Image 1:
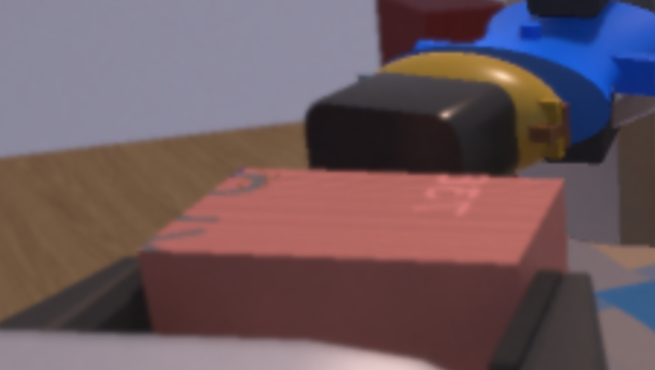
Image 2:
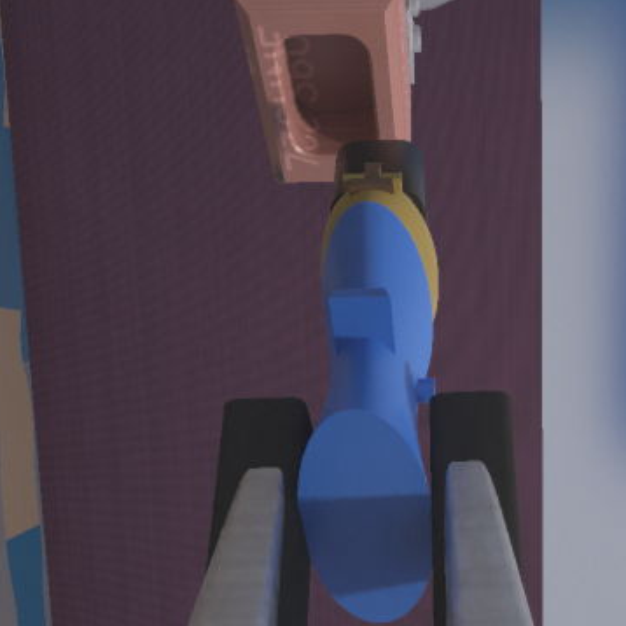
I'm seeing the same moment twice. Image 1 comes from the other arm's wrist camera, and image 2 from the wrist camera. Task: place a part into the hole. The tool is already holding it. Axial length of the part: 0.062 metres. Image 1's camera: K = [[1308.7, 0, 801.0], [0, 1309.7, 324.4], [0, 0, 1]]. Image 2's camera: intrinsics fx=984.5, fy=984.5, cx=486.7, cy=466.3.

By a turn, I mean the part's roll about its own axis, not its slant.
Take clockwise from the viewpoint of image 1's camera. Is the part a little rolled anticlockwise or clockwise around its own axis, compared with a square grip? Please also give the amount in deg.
0°

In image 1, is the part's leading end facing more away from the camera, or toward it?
toward
